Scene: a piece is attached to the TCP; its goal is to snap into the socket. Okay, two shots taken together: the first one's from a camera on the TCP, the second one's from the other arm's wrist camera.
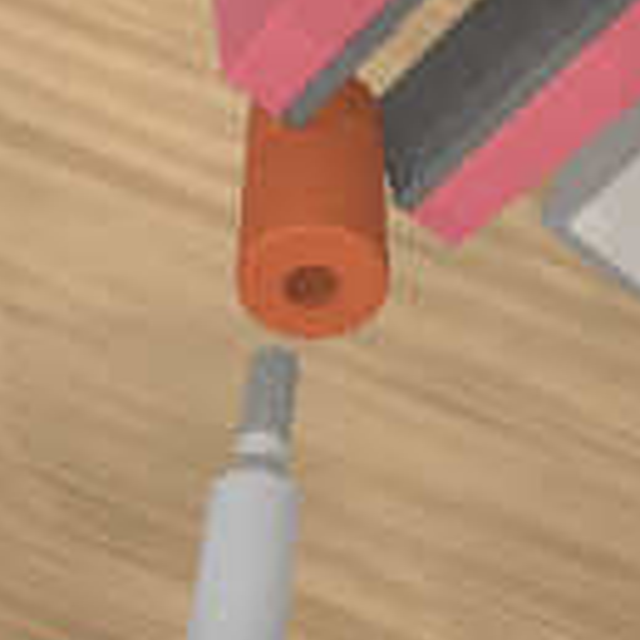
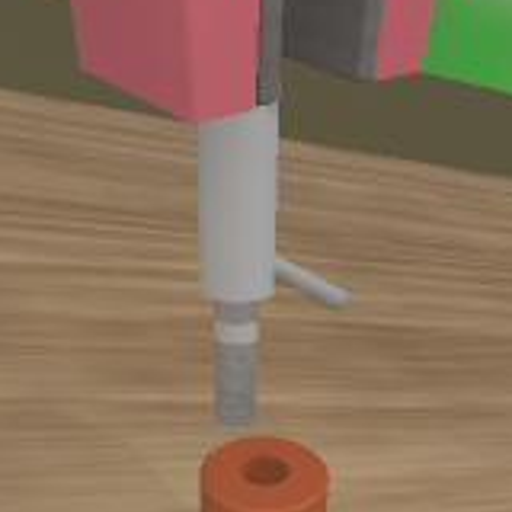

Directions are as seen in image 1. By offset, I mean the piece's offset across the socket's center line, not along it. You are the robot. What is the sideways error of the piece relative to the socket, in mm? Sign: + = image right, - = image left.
-3 mm
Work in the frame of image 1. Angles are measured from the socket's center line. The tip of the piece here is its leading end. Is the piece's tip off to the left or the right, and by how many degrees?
The right, 5°
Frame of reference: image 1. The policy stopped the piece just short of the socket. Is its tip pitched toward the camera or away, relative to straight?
Its tip is pitched toward the camera.
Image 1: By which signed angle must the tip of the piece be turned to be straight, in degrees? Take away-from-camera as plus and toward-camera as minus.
+6°
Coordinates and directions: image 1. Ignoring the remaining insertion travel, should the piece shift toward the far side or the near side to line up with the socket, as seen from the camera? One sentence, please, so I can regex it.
It should shift toward the near side.
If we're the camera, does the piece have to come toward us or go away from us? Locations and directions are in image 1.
toward us
